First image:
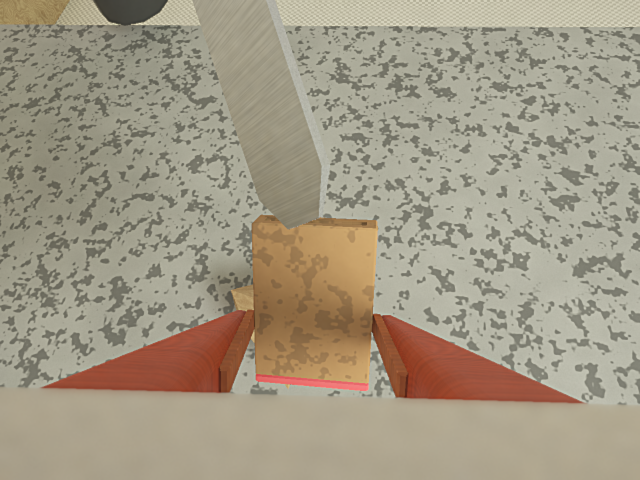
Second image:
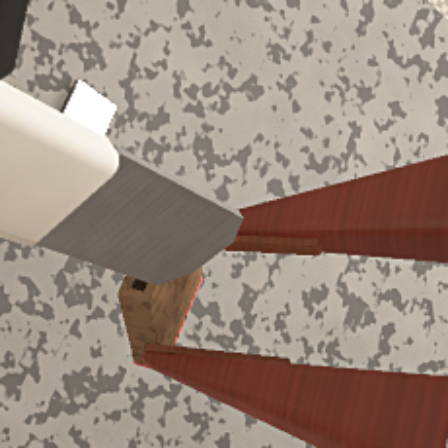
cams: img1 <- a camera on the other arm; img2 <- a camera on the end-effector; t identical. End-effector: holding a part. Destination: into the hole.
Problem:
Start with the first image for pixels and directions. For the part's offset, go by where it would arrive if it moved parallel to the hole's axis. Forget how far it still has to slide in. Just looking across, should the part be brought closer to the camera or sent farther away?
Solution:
farther away

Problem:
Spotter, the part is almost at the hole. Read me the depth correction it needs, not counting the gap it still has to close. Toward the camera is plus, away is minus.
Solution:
-12.4 mm

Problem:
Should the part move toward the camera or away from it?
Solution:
away

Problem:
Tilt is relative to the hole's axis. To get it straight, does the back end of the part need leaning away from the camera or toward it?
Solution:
Toward the camera

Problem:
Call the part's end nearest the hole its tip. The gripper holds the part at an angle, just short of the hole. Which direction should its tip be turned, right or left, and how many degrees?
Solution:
Left, 19 degrees

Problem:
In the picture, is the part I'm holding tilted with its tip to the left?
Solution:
No

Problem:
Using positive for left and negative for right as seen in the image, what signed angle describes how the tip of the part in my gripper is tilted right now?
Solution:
-19°

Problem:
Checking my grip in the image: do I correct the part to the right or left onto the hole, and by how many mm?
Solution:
Right, 2.3 mm

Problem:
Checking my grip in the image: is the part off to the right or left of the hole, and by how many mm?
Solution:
Left, 2.3 mm

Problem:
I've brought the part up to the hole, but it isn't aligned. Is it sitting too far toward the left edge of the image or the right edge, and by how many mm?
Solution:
The left edge, 2.3 mm
